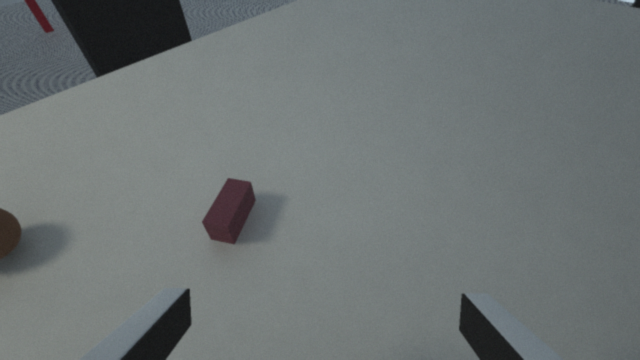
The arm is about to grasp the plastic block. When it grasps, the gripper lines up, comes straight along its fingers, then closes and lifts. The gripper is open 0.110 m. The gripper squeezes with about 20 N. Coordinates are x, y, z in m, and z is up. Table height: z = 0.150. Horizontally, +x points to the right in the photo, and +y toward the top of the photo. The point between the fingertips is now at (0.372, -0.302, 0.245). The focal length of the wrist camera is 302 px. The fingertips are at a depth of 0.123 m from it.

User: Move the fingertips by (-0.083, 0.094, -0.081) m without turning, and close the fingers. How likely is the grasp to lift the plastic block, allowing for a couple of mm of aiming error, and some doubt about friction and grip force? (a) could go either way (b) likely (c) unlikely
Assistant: b
